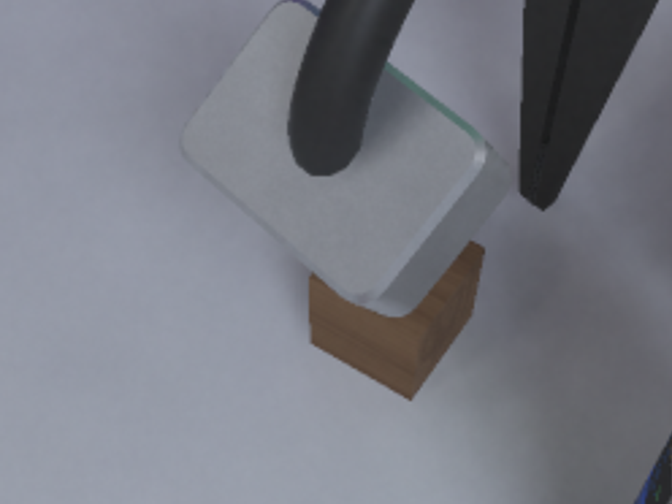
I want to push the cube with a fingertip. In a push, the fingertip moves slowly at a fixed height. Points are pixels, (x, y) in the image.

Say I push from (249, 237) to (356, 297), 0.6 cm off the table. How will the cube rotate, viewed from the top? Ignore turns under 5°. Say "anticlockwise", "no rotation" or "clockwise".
no rotation
